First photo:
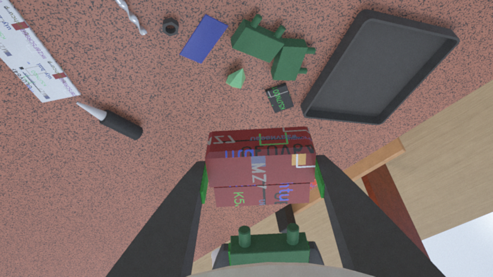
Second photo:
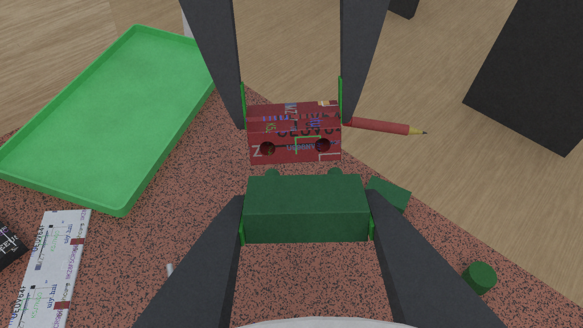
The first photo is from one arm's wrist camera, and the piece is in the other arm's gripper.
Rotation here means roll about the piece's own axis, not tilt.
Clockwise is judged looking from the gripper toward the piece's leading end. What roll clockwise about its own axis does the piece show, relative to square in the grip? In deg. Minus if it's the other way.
+1.7
